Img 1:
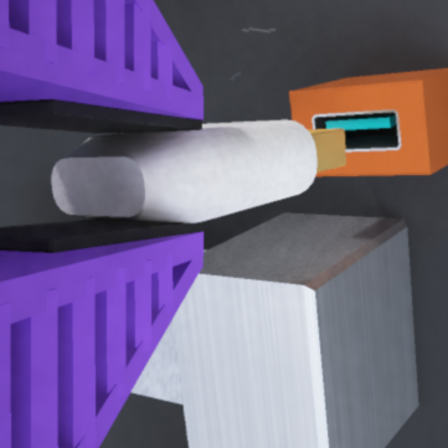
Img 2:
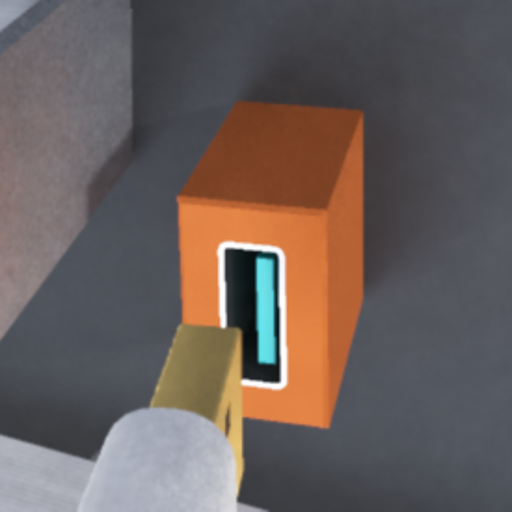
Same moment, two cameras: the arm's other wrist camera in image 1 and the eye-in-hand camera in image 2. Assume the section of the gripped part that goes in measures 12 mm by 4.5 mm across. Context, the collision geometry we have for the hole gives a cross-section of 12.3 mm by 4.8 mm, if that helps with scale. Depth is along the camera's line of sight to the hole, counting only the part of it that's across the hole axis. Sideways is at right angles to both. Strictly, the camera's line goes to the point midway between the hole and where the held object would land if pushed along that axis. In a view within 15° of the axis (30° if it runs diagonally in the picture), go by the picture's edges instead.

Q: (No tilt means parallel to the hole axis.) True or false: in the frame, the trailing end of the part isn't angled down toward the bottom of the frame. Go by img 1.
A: True

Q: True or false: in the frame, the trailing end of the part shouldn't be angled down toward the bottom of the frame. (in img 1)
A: False

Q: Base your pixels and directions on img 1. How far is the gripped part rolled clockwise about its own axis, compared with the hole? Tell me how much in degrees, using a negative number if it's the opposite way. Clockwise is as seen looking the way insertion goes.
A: 0.8

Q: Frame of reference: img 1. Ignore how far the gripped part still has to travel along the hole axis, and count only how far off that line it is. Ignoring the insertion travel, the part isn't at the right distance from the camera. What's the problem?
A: It's too far from the camera.

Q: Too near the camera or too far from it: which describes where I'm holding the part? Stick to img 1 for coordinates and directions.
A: Too far from it.
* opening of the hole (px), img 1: (355, 131)
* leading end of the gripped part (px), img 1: (303, 147)
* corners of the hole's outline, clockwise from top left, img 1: (314, 117), (395, 111), (399, 147), (317, 150)
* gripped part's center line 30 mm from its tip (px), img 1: (141, 178)
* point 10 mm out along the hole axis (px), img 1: (321, 144)
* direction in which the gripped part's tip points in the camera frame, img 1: [0.55, -0.13, 0.82]
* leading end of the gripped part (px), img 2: (211, 397)
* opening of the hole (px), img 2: (252, 315)
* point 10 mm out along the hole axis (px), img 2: (219, 396)
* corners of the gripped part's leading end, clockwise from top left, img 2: (179, 321), (241, 325), (243, 472), (182, 467)
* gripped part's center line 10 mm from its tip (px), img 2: (181, 503)
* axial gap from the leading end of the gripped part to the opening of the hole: 12 mm
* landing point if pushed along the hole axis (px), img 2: (252, 300)
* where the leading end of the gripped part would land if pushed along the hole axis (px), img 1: (345, 132)

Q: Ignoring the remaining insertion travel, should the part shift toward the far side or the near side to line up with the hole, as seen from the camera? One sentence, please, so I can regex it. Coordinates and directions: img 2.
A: It should shift toward the far side.

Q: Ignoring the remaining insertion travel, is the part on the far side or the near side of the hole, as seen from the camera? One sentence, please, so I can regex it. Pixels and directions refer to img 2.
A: It is on the near side.
